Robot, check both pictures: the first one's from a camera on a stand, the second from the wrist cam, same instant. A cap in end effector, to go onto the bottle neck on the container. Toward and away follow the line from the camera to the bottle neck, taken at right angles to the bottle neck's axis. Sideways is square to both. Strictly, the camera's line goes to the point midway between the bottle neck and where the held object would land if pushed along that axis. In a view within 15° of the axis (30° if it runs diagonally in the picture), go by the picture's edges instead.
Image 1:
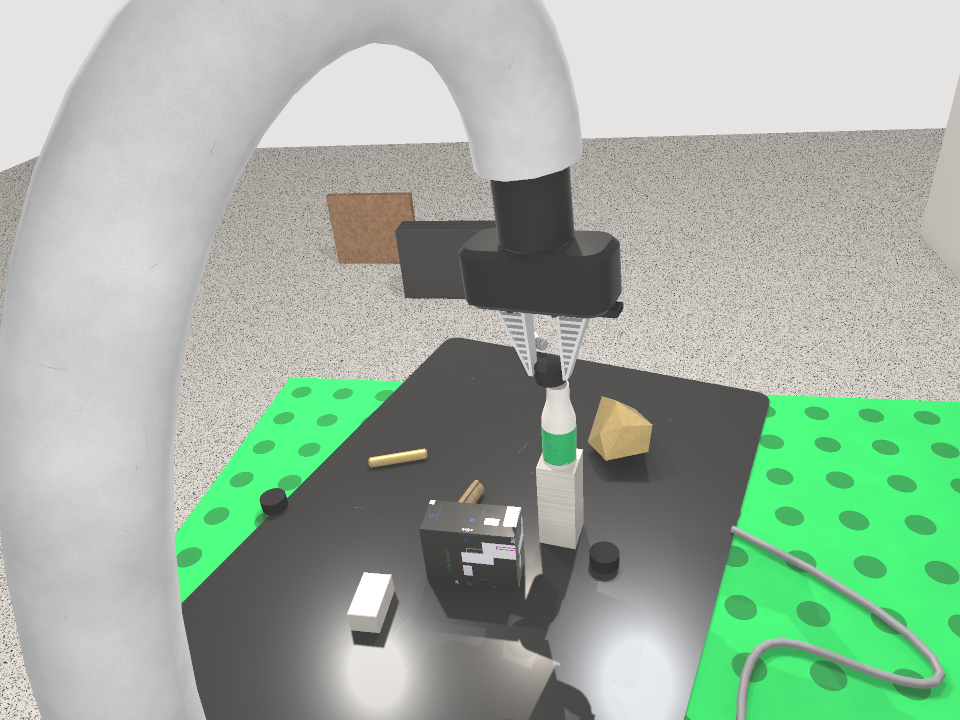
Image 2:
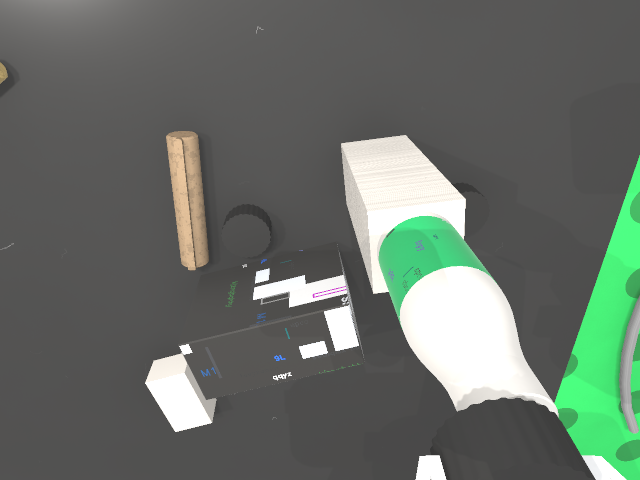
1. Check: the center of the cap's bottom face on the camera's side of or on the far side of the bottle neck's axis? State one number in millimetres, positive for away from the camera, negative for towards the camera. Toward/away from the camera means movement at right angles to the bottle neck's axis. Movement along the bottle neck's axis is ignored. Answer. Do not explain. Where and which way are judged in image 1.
1.6
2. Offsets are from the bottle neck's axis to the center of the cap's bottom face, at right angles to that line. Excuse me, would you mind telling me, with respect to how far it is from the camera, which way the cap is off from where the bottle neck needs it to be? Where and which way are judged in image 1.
Too far from the camera
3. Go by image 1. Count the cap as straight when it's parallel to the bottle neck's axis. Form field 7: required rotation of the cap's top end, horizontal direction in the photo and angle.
Right, 3°
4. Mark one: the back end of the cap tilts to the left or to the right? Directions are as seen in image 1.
left
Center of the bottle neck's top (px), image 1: (557, 383)
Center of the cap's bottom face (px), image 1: (551, 379)
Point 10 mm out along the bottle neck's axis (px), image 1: (557, 373)
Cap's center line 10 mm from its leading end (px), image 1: (550, 368)
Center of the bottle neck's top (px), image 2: (513, 427)
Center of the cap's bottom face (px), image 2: (496, 445)
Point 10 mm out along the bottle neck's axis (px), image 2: (538, 474)
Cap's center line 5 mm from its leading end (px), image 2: (506, 469)
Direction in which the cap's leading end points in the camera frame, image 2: [0.00, -0.45, 0.89]
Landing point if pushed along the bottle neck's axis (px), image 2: (489, 430)
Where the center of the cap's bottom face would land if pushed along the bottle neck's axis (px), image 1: (551, 382)
